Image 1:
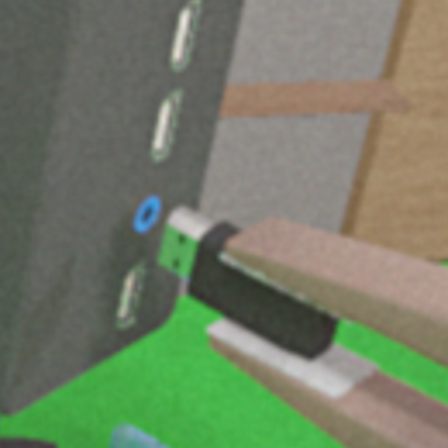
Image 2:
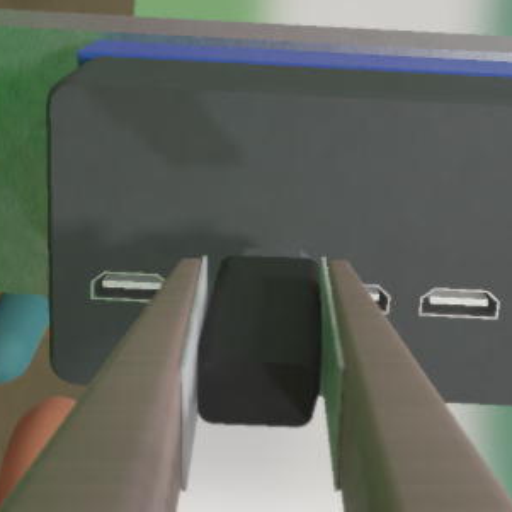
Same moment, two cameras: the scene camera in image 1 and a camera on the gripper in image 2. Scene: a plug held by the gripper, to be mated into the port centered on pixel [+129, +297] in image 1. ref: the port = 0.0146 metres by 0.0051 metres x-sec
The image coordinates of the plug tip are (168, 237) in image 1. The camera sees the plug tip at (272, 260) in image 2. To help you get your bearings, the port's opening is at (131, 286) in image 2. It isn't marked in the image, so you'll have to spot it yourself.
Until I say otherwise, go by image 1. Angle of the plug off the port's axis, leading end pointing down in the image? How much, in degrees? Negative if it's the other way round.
-1
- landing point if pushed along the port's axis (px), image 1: (115, 209)
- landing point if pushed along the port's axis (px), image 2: (274, 230)
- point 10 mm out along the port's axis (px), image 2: (120, 311)
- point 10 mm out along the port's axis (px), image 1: (166, 317)

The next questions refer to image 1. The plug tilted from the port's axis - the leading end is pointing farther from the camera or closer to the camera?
closer

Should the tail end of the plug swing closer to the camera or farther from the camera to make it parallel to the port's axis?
closer
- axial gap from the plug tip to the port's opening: 14 mm

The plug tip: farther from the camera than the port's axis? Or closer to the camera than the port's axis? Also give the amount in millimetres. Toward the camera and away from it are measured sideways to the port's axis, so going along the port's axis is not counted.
26 mm closer

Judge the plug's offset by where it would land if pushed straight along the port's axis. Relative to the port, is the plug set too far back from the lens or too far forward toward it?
Too far forward toward the lens, 26 mm.
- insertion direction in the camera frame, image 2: [0.00, -0.22, 0.98]
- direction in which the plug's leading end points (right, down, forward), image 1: [-0.75, -0.47, 0.47]
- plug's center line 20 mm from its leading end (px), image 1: (247, 282)

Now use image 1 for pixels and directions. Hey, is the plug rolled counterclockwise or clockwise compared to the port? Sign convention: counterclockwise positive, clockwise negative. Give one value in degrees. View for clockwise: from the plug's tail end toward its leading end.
2

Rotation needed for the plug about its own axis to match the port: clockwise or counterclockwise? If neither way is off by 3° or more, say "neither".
neither

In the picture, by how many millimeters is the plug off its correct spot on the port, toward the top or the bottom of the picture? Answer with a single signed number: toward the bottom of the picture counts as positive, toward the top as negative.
-15 mm

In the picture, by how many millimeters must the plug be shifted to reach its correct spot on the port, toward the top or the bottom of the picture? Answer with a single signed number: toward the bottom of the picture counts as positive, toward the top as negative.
+15 mm
